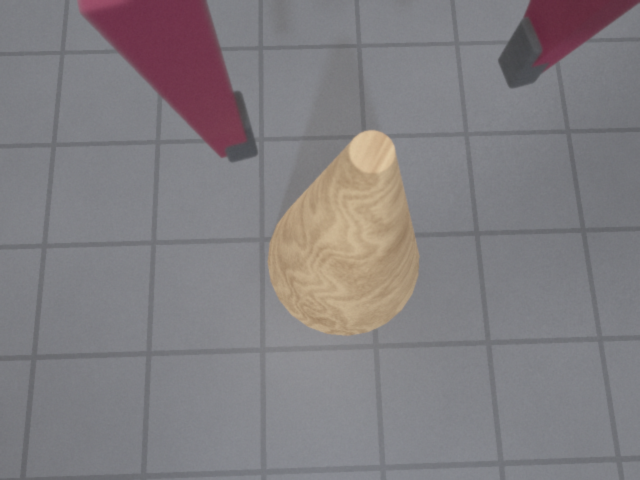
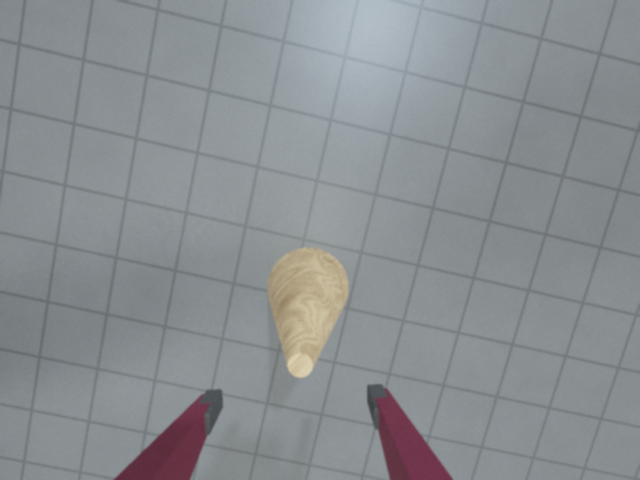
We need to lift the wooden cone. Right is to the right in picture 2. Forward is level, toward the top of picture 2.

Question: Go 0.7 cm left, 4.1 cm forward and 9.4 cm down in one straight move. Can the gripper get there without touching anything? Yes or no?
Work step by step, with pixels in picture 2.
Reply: Path of the gripper's tip: (295, 395) to (294, 258)
Height above the table: 15.3 cm to 5.9 cm
Nothing is in the way.
Answer: Yes
